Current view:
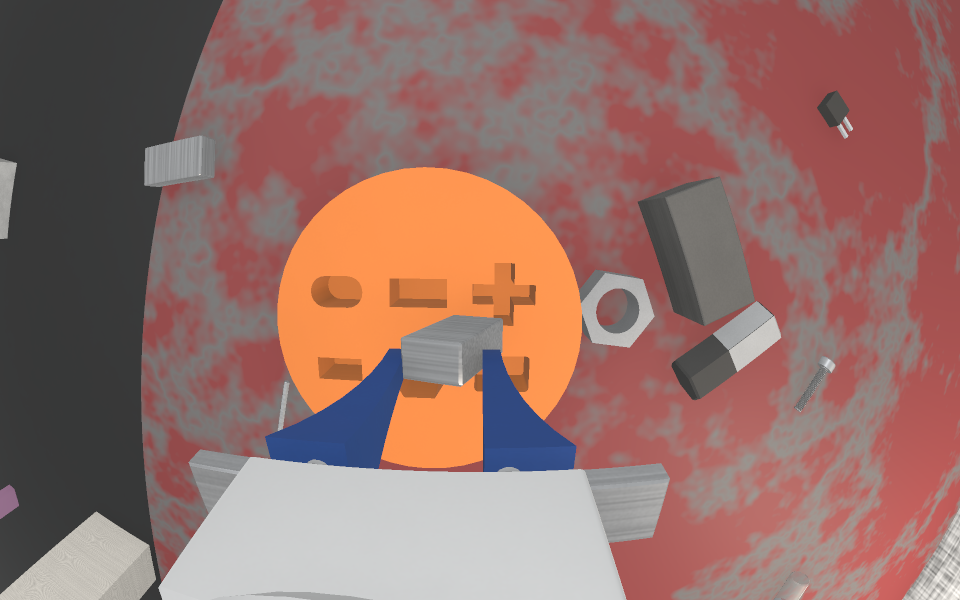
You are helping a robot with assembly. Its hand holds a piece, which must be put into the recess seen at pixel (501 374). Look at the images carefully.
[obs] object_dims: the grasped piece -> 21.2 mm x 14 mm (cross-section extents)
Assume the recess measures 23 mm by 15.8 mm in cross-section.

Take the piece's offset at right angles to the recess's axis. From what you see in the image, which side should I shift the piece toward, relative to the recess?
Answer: The right
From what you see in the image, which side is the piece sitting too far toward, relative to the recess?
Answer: The left
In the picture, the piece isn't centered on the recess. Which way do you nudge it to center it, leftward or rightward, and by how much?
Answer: Rightward, 8.4 mm
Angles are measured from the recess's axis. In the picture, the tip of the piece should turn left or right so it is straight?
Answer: left
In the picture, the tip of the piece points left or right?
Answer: right
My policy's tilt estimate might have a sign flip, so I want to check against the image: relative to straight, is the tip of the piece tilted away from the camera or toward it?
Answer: The tip is tilted away from the camera.
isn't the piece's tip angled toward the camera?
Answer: no
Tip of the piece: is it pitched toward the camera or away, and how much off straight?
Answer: Away, 2°
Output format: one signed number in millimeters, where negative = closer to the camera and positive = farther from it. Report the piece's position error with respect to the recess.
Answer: -19.8
